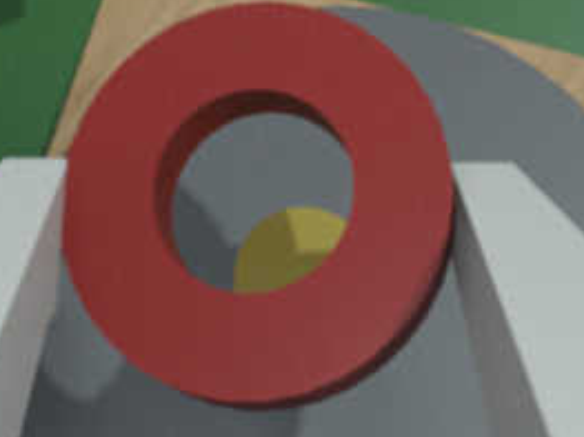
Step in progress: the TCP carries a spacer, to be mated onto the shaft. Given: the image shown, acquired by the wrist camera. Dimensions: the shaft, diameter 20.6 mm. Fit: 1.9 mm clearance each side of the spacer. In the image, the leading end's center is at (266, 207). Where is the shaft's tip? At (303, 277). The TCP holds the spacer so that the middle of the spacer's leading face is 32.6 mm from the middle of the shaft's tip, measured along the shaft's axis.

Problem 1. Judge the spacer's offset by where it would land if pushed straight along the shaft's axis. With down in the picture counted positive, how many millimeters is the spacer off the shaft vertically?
-2.1 mm

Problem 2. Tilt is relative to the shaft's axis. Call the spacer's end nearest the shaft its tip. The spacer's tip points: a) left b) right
b

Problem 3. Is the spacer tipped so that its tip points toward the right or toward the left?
Its tip points toward the right.

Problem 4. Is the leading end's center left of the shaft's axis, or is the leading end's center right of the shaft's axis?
left

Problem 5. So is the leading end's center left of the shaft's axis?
yes

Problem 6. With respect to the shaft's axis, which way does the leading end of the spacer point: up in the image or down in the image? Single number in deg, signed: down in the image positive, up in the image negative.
0

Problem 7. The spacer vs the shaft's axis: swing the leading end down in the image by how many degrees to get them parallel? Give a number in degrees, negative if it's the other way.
0
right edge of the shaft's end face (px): (373, 277)
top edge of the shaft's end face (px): (303, 207)
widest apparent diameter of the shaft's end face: 145 px
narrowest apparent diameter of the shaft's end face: 139 px
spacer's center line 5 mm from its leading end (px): (259, 197)
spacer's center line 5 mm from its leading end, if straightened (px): (266, 197)
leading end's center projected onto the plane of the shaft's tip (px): (264, 262)
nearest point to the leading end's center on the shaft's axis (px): (312, 224)
